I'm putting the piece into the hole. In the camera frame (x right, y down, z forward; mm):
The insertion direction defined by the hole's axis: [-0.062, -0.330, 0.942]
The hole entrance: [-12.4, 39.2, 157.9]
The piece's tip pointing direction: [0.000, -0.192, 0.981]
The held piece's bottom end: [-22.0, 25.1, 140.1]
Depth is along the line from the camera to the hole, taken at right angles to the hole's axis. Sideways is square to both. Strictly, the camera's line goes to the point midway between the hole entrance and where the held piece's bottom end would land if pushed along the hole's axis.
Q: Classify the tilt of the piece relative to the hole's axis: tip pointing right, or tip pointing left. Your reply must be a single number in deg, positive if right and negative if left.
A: 4.4
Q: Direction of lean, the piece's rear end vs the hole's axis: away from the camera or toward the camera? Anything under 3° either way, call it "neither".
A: Toward
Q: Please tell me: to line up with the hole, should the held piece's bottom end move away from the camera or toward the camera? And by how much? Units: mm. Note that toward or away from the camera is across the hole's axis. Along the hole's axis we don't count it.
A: 17.9 mm away
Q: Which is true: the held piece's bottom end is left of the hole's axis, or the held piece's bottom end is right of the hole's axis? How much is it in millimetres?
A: 12.4 mm left
